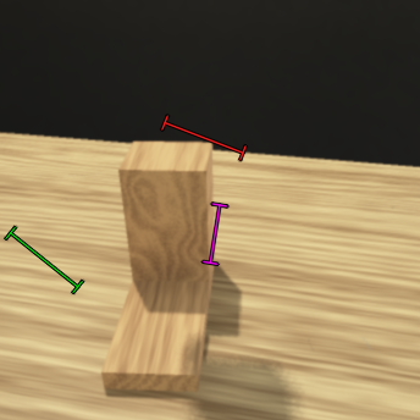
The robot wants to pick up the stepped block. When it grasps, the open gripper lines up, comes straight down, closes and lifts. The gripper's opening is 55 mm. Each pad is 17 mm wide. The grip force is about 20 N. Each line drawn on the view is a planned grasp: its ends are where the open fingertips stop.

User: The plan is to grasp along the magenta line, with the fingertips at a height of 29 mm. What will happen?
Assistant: It's held firmly, and lifts cleanly.
